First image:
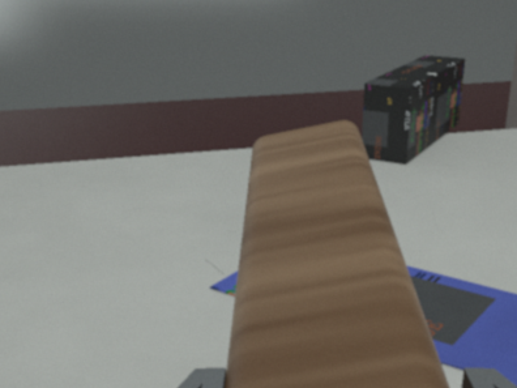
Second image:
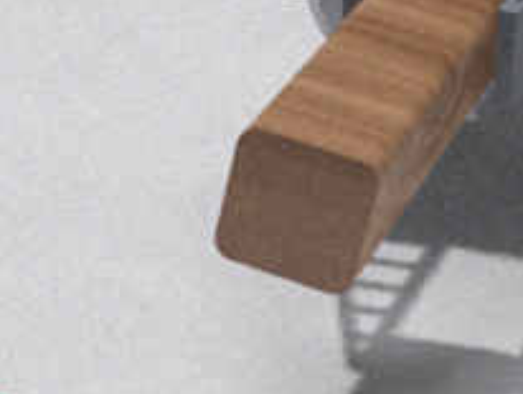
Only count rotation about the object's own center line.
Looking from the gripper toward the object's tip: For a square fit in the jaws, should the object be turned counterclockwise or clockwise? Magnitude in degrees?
Clockwise, 11.5°
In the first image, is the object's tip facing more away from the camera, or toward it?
Away
